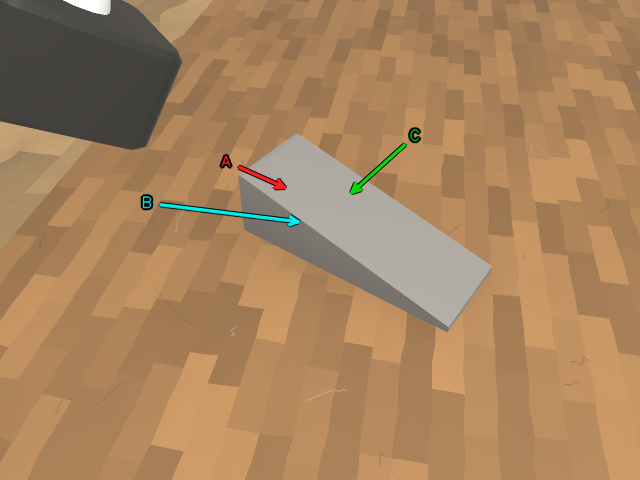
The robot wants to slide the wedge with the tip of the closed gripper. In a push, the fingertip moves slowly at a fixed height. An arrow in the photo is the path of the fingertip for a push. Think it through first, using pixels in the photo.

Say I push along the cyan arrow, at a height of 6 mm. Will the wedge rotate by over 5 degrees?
Center of mass: (337, 219)
Path: (160, 204) to (297, 221)
Looking along the push, its line passes 1 mm left of the center of mass.
That leaves almost no lever to turn it.
Answer: No
